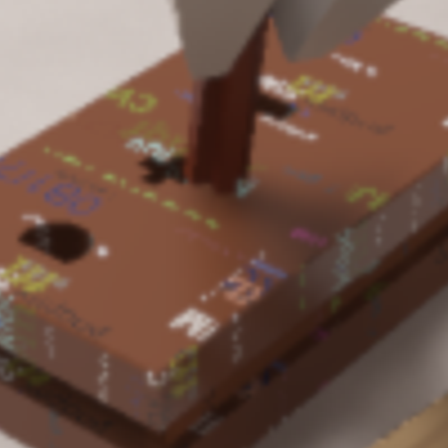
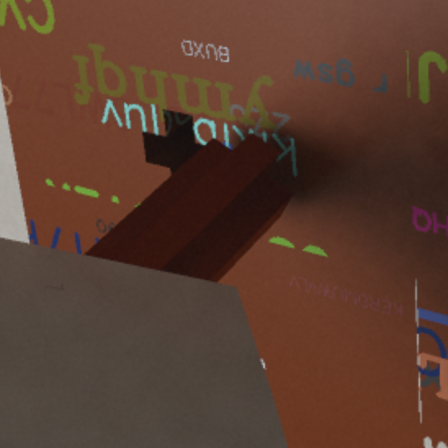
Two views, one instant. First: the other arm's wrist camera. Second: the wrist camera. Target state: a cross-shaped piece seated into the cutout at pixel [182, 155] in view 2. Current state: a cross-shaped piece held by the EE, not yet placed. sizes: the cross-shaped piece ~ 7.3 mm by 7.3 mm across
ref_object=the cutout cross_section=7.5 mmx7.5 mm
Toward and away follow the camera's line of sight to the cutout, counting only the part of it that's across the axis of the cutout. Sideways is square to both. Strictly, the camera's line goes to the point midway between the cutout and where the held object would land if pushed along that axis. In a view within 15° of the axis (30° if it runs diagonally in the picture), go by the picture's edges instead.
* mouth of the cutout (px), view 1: (166, 170)
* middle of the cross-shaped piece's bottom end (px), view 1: (216, 176)
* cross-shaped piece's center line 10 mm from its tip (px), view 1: (224, 106)
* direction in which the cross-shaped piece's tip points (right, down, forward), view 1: [-0.07, 0.85, 0.52]
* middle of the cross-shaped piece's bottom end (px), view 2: (246, 177)
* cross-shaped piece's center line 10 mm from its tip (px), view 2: (181, 240)
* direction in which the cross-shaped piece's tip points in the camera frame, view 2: [0.53, -0.49, 0.69]
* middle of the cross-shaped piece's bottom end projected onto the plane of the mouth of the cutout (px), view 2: (260, 166)
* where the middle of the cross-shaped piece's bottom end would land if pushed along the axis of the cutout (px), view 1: (216, 188)

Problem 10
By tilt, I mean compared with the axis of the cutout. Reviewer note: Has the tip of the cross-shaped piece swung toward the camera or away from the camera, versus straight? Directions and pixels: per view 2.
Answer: The tip has swung 5° away from the camera.

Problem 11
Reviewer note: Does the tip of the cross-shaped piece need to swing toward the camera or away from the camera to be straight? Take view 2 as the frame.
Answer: The tip needs to swing 5° toward the camera.

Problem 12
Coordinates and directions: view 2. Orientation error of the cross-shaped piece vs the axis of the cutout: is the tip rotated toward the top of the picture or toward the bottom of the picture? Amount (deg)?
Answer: up, 4 degrees

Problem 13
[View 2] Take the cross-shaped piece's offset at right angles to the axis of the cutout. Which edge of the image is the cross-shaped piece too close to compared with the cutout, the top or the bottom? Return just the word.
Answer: bottom

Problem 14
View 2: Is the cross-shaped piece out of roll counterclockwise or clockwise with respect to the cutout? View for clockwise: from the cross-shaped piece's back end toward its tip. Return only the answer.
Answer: clockwise

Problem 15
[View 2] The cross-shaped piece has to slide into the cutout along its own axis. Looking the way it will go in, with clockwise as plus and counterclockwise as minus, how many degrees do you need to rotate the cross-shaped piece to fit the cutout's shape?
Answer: -30°

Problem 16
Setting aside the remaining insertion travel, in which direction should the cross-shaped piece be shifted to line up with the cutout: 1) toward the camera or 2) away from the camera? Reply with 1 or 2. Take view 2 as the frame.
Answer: 2

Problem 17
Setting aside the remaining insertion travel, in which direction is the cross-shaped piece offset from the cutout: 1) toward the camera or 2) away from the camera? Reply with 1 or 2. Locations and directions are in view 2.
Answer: 1

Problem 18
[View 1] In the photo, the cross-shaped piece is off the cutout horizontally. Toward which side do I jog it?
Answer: The left side

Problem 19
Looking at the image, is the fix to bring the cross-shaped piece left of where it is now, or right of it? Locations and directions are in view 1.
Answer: The fix is to bring it left.

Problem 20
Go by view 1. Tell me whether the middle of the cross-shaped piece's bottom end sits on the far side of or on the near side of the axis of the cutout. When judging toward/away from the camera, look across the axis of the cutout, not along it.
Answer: near side

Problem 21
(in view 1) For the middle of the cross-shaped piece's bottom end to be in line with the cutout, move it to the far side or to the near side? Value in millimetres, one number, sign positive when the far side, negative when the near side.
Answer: 4.1
